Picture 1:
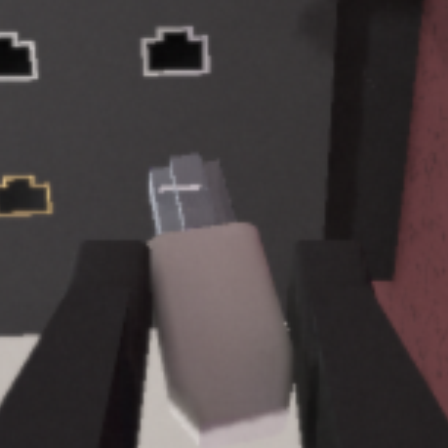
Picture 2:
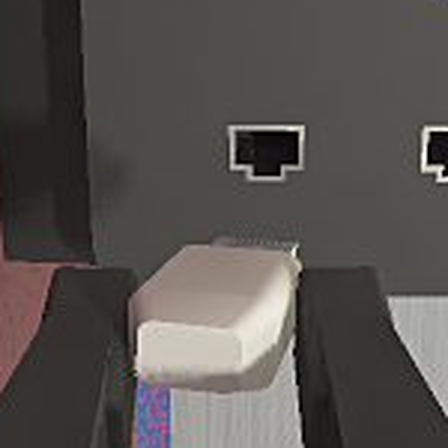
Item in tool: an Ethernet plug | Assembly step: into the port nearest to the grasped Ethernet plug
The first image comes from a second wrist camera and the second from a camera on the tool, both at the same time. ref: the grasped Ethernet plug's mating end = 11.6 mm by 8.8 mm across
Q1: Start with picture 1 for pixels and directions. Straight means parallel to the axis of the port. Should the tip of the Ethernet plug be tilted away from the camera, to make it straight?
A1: Yes
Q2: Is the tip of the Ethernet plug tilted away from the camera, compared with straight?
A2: No
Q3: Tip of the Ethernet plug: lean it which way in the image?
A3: Right
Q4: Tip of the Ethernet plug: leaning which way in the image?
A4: Left
